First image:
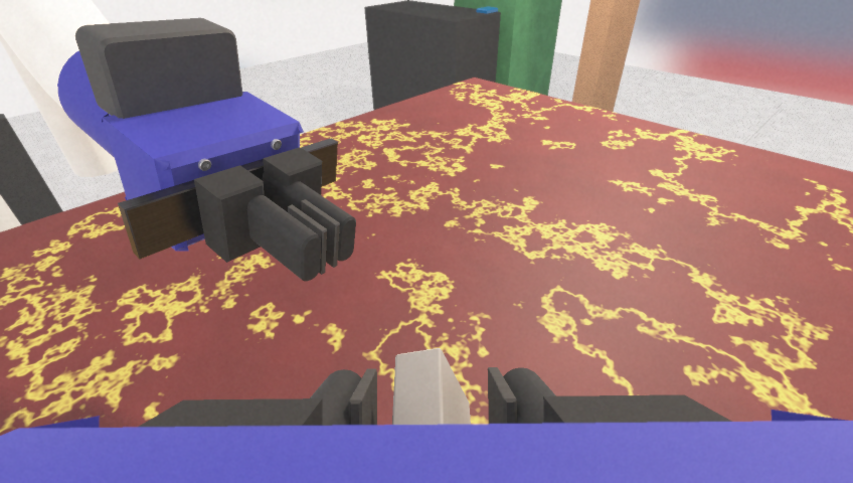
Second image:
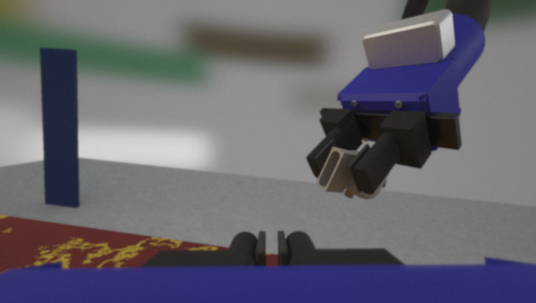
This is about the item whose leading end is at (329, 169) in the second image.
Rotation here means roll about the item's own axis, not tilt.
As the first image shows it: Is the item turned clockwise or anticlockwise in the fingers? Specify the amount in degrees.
anticlockwise, 15°
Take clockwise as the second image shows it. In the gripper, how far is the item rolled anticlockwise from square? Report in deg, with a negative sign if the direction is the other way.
-15
